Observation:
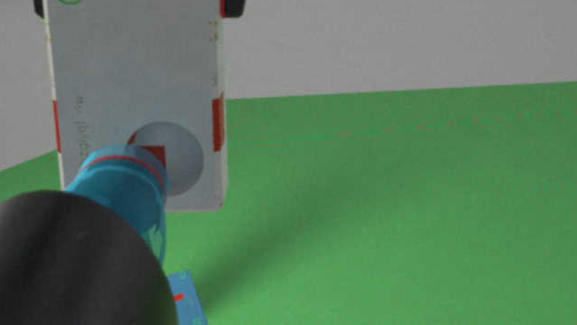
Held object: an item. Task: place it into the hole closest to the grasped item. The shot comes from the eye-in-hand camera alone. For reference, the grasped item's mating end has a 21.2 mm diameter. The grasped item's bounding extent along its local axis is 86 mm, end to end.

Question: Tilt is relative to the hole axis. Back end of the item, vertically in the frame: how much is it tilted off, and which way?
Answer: 9°, down
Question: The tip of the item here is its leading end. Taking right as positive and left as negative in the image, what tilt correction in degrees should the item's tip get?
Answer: 5°
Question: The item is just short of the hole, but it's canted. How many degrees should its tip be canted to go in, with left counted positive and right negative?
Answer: -5°
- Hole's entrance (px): [163, 159]
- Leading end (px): [124, 181]
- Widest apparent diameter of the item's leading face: 85 px
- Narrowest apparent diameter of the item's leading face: 72 px
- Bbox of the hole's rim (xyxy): [123, 121, 203, 196]
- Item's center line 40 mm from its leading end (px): [82, 297]
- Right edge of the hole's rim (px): [203, 159]
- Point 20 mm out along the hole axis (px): [145, 188]
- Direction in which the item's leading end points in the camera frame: [-0.09, -0.35, 0.93]
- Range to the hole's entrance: 16.0 cm
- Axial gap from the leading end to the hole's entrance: 0.0163 m
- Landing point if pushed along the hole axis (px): [142, 158]
